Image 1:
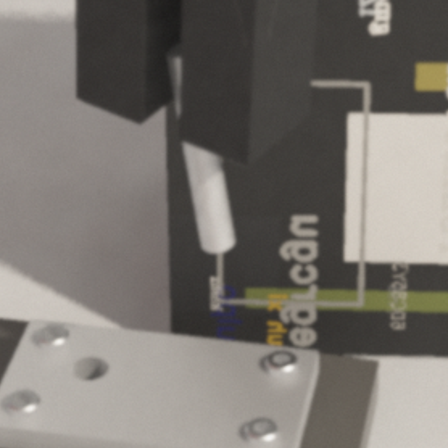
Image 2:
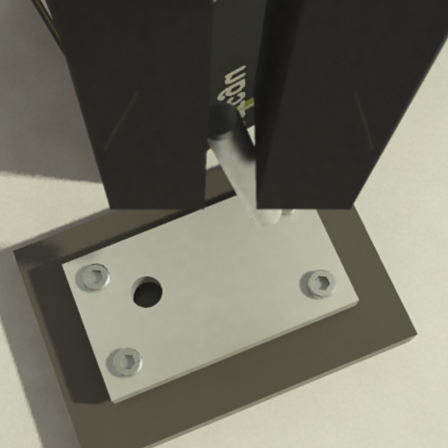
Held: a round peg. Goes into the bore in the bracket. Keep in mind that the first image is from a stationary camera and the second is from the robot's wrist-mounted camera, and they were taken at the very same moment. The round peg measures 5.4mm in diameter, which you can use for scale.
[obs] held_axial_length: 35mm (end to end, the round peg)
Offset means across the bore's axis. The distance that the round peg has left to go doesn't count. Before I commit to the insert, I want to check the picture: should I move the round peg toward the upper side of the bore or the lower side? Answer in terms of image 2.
Move it toward the lower side in the picture.

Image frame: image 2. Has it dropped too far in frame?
No

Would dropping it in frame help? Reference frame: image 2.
Yes

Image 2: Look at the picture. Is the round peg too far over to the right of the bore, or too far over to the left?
right

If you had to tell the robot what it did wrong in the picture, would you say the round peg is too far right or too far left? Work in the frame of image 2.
I'd say it's too far right.

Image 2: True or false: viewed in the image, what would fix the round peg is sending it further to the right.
False

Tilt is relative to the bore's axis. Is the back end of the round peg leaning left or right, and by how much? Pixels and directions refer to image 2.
Left, 11°

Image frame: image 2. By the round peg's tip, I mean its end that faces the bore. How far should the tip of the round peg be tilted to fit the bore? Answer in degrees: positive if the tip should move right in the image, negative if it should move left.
-11°
